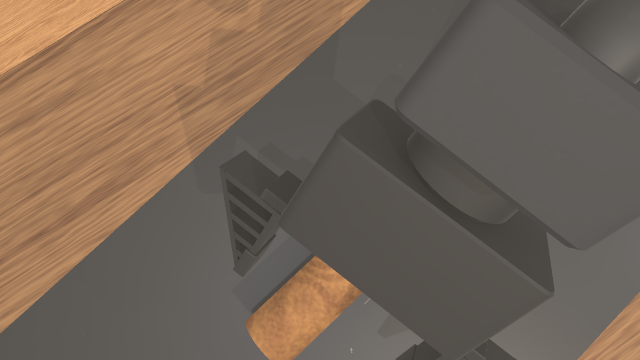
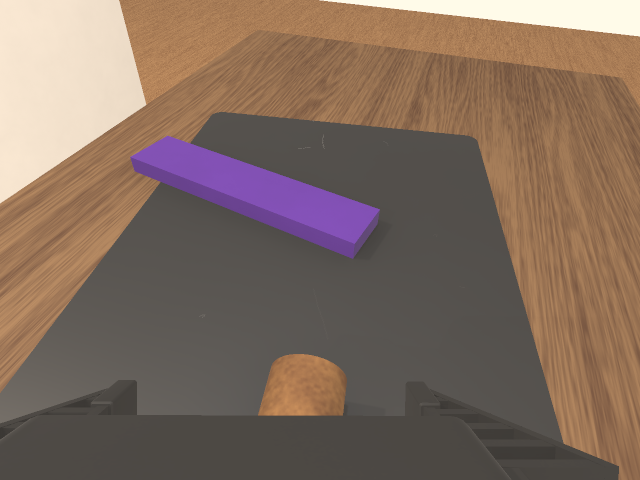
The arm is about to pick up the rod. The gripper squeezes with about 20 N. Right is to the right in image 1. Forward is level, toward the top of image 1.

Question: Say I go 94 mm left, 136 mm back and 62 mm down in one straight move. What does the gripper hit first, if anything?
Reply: The plastic bar
